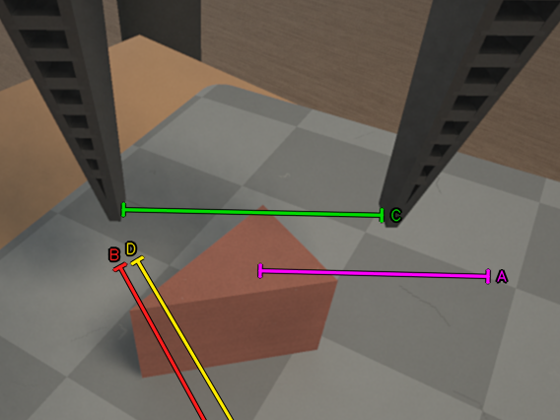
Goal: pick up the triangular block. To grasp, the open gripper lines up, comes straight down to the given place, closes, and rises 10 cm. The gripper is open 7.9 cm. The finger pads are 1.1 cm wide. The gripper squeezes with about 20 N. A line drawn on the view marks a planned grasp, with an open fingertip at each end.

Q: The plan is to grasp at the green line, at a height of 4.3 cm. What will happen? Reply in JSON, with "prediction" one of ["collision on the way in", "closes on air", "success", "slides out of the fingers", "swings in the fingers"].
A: {"prediction": "closes on air"}
